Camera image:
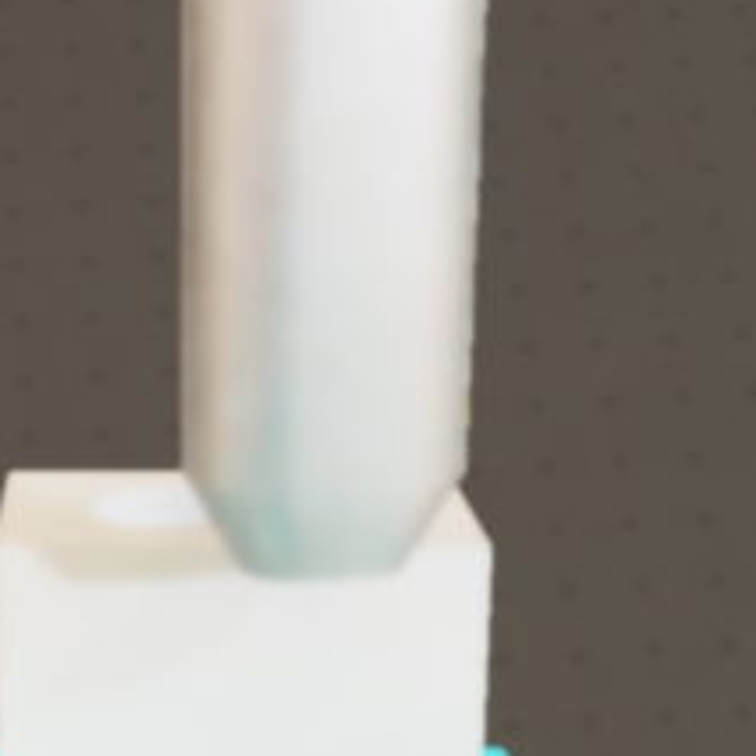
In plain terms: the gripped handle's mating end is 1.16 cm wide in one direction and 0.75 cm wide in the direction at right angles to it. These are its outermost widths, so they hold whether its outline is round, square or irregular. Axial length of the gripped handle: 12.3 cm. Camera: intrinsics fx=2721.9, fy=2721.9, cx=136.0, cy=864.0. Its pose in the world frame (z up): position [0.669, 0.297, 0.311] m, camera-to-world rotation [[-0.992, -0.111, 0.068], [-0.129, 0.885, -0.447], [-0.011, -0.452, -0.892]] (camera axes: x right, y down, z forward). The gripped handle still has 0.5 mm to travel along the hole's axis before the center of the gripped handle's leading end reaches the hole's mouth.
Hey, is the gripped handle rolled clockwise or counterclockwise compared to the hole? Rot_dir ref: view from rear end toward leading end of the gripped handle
counterclockwise

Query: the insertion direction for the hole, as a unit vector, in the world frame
[-0.08, 0.69, -0.71]

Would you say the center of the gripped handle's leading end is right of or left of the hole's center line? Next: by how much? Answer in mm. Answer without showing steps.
right, 3.8 mm

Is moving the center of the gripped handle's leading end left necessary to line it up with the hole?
yes

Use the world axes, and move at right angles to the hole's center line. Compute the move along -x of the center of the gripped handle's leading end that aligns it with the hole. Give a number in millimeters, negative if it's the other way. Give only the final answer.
-4.5

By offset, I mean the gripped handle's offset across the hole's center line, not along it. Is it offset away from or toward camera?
Toward

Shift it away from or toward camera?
Away

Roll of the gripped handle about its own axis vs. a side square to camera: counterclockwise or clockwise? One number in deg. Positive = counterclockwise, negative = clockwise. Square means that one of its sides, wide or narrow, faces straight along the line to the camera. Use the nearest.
18

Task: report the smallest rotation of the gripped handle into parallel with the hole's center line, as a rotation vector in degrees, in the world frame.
[1, 0, 0]

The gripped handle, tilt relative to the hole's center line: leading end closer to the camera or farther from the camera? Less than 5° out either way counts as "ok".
ok

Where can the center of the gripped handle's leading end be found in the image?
(320, 567)

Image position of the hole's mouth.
(234, 507)

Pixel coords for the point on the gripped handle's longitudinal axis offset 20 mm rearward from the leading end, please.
(333, 61)

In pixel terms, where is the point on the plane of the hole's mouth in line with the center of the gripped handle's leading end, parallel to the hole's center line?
(320, 578)

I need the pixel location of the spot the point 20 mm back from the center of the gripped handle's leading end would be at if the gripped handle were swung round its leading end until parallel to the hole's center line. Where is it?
(332, 60)

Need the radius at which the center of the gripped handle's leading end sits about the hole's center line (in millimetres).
15.3 mm
